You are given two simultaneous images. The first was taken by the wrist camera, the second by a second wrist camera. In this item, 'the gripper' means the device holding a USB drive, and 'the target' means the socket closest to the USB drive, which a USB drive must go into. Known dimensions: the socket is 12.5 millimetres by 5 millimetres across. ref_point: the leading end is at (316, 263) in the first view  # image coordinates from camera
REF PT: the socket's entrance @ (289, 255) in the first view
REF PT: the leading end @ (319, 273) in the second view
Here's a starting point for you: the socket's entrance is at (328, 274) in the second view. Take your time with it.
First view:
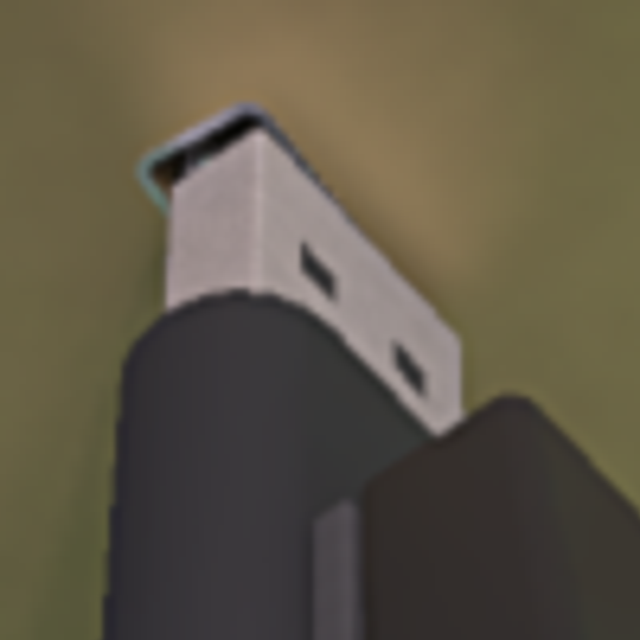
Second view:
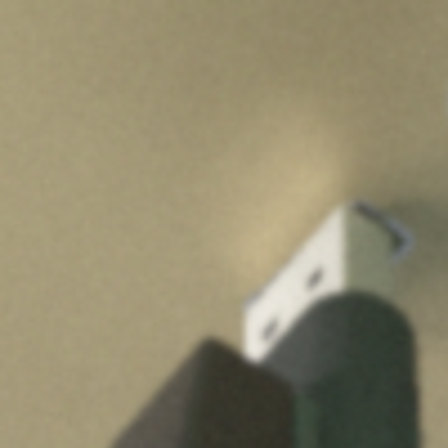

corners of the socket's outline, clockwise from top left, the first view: (142, 168), (251, 106), (435, 342), (327, 401)
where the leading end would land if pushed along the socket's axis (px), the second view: (319, 264)
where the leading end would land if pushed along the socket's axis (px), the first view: (316, 246)
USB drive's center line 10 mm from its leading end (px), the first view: (315, 425)
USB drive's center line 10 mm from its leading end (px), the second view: (318, 358)
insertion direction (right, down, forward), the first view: [0.07, -0.35, 0.93]
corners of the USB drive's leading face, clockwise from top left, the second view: (343, 201), (393, 233), (295, 343), (246, 312)
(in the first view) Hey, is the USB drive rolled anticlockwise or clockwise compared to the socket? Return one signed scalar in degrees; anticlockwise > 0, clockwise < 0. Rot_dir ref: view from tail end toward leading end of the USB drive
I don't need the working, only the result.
5
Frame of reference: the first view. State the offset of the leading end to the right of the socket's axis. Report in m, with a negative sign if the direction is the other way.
0.0010
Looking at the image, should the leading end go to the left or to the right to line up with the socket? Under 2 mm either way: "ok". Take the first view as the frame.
ok
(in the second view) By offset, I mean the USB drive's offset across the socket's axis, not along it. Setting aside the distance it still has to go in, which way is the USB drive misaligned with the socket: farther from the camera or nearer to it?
Nearer
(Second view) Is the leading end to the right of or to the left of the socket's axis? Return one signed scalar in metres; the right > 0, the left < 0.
-0.0007
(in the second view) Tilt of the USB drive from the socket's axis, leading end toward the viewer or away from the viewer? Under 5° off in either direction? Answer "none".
none
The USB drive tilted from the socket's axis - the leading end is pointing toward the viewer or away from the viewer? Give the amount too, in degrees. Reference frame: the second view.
0°
